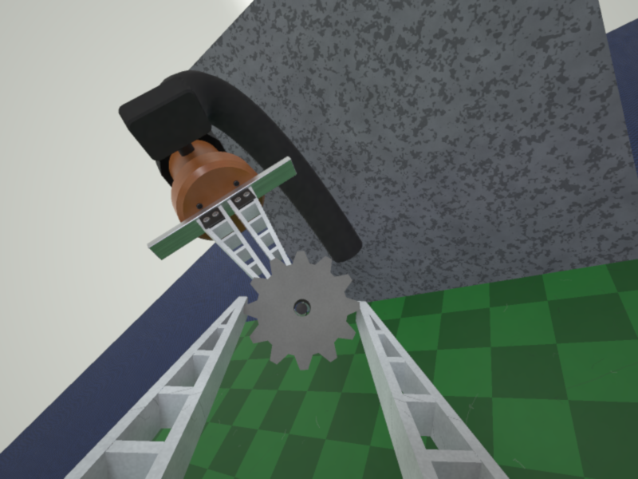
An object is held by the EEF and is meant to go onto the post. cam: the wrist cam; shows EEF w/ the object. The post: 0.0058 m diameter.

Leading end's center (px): (302, 310)
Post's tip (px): (301, 308)
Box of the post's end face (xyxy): [296, 302, 307, 314]
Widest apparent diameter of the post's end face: 12 px
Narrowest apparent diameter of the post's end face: 11 px
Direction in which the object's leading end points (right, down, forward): [-0.03, 0.26, 0.96]

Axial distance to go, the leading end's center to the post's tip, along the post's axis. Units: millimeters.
Can't tell exactly from nearly end-on: roughly 0 to 16 mm. A look from the side would settle it.
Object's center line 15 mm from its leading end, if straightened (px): (302, 308)
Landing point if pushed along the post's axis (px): (302, 310)

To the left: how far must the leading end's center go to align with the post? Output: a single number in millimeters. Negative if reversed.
0.2

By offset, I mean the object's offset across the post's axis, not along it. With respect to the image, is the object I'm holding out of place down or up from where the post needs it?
down
